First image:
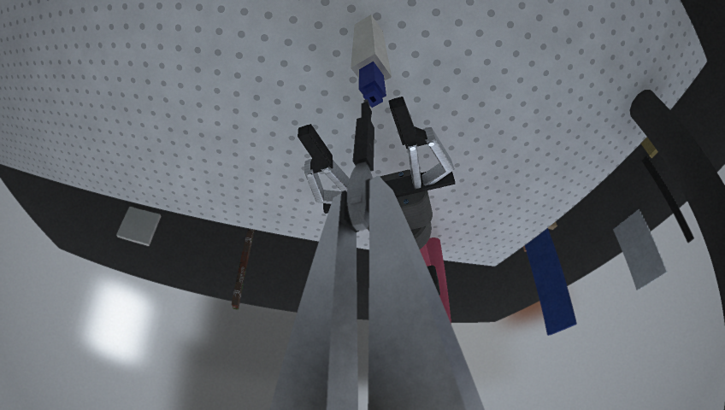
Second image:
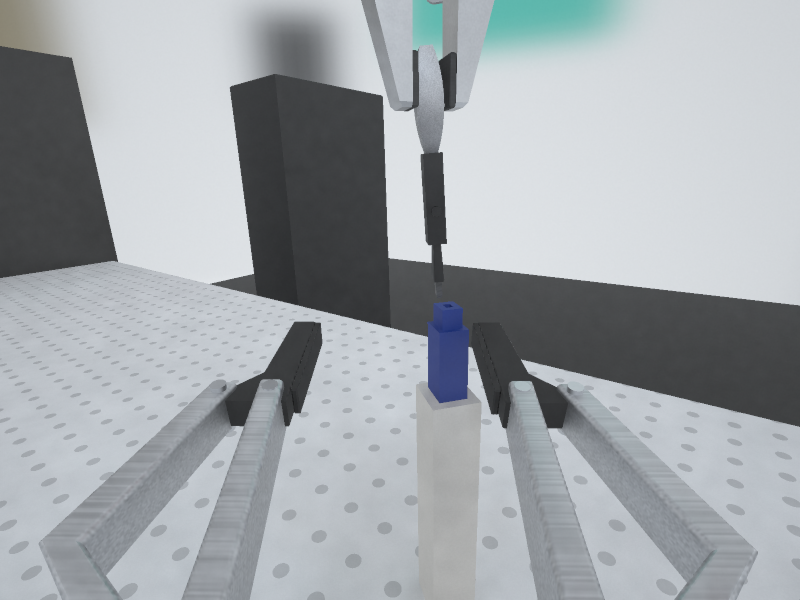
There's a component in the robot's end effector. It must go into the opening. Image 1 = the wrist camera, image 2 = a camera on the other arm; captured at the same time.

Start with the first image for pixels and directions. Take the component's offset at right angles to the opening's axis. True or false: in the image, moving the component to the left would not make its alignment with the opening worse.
False
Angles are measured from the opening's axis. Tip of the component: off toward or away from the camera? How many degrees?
Toward, 2.5°
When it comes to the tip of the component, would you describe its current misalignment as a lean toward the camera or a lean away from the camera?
Toward
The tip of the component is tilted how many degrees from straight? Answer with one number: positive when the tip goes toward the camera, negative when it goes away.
+2.5°
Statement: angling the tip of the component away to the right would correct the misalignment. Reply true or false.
false
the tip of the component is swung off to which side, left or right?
right
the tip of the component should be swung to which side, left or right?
left
